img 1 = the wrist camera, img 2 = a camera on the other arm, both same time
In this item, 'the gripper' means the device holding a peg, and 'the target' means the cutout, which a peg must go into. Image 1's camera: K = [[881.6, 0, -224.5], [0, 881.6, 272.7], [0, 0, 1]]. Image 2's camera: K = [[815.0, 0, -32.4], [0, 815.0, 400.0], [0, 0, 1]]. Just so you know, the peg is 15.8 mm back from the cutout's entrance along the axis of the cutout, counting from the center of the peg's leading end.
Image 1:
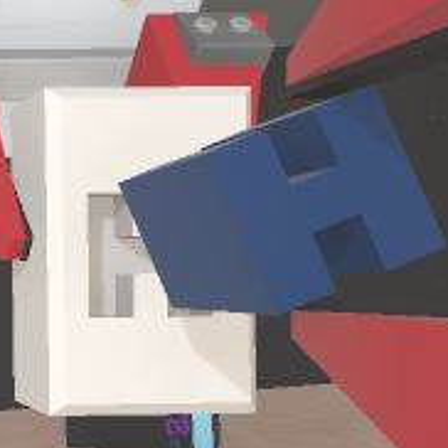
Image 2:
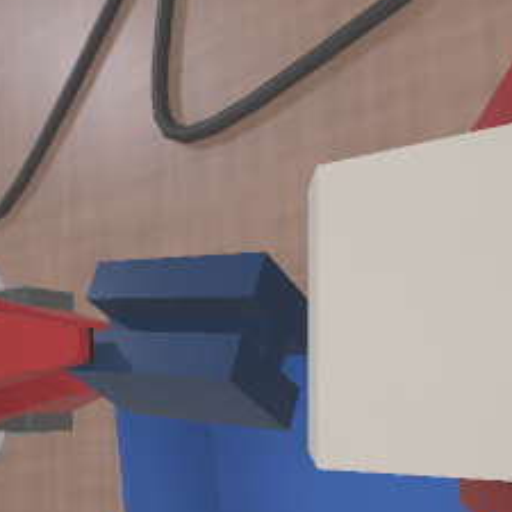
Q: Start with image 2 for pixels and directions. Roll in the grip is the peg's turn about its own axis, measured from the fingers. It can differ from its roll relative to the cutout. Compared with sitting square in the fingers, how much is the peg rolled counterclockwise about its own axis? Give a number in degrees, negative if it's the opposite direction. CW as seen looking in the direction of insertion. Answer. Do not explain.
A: +22

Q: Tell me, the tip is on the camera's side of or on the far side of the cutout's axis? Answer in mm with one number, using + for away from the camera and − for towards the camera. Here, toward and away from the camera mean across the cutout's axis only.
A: -5.4

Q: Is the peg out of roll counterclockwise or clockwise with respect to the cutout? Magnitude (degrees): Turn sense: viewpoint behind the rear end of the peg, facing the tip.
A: counterclockwise, 22 degrees

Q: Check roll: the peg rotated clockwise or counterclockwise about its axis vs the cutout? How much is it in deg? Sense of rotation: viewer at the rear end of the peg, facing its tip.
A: counterclockwise, 22 degrees

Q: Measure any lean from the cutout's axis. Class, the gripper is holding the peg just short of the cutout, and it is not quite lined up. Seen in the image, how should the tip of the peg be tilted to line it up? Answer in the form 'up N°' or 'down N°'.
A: up 4°

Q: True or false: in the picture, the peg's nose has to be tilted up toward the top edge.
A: True
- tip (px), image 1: (208, 218)
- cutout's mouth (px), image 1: (150, 254)
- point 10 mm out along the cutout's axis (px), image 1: (176, 252)
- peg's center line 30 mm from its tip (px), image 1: (311, 201)
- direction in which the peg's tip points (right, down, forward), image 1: [0.06, 0.01, 1.00]
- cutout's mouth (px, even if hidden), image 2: (394, 324)
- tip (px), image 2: (277, 344)
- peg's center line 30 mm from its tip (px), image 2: (127, 340)
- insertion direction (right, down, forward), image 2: [0.67, 0.00, -0.74]
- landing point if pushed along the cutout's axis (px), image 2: (380, 339)
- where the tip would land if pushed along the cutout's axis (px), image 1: (163, 225)

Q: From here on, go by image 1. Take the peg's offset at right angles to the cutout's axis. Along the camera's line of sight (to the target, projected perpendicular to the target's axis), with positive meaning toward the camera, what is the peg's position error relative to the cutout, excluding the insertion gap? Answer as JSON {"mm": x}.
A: {"mm": -3.0}
